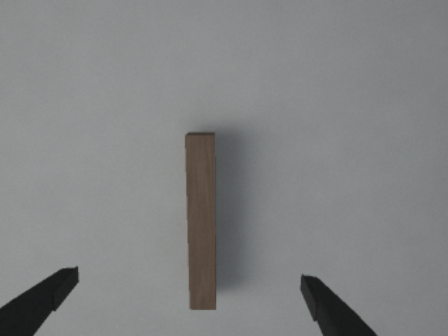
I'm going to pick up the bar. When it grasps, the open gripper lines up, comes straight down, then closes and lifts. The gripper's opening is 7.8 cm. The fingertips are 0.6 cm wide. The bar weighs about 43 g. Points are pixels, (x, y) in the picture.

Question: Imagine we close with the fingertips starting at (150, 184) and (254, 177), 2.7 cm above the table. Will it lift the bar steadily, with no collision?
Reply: No
